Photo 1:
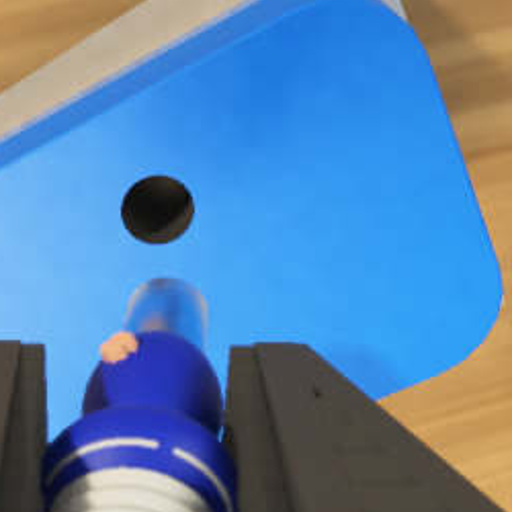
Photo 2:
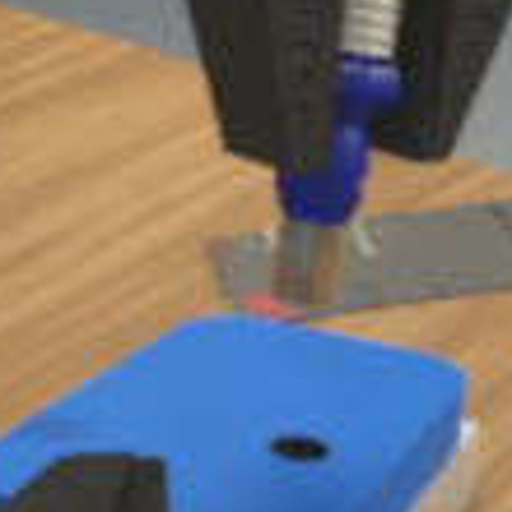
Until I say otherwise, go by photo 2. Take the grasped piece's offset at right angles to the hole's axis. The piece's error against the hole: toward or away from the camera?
Away
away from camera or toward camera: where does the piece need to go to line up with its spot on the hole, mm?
toward camera, 1.6 mm
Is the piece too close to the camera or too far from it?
Too far
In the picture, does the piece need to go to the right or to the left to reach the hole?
It needs to go to the right.
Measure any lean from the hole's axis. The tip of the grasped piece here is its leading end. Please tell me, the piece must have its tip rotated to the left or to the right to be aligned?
To the right.
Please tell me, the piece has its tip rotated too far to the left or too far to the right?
Too far to the left.
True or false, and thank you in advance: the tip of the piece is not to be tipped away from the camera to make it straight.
False
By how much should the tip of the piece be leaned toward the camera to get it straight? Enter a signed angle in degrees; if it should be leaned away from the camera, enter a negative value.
-5.2°
